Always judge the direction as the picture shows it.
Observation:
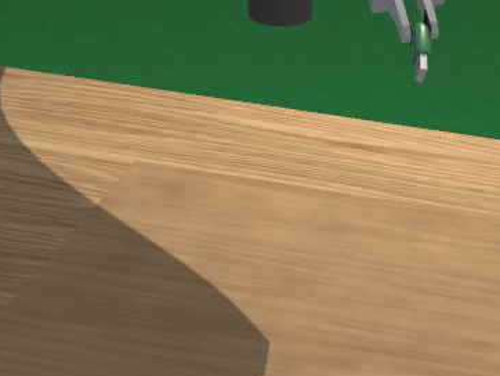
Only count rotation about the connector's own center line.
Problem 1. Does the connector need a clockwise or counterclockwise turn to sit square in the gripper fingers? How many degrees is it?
Counterclockwise, 10°

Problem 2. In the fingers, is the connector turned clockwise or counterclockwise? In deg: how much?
Clockwise, 10°
